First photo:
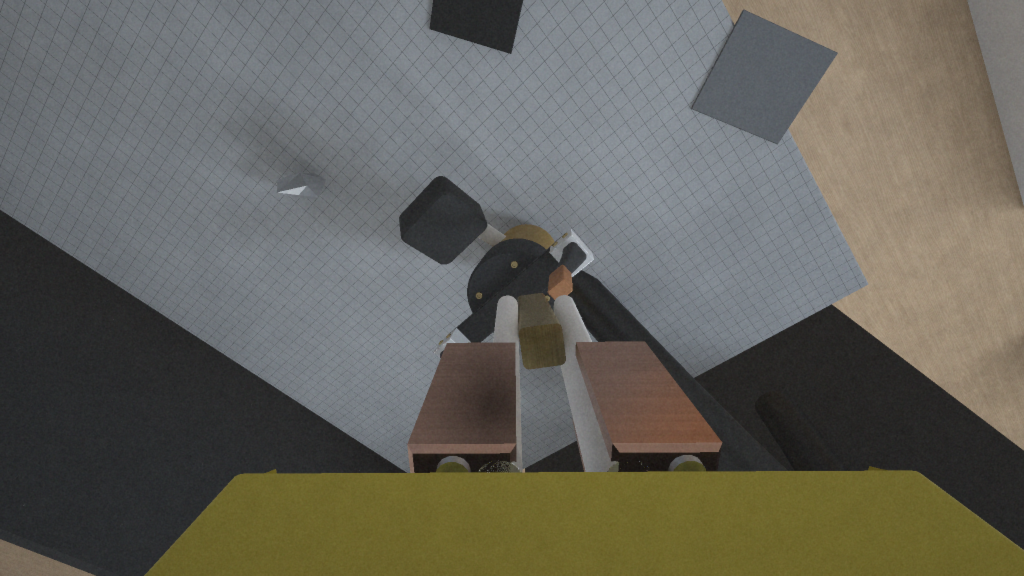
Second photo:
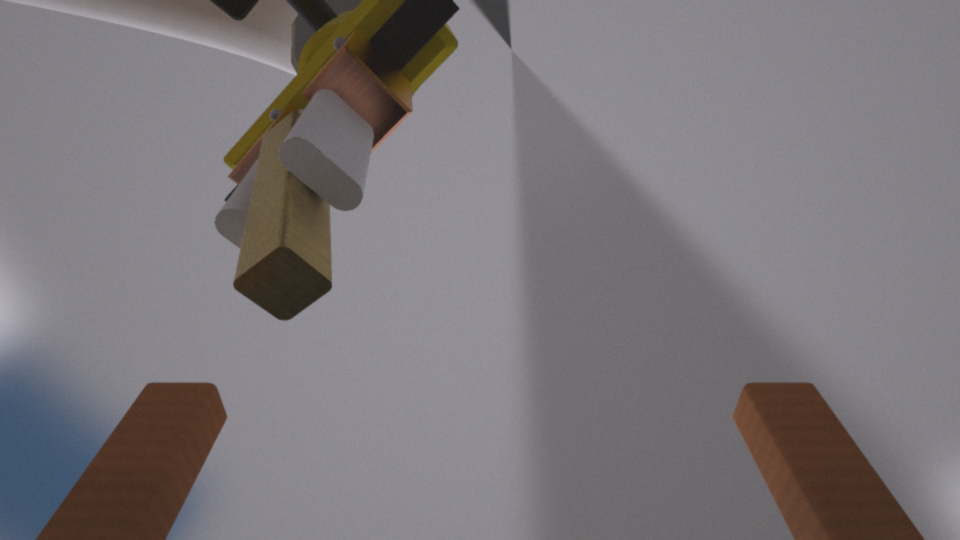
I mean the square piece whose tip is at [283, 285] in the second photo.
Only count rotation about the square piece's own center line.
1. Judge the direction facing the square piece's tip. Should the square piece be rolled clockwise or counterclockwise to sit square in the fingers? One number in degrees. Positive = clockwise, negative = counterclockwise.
-8
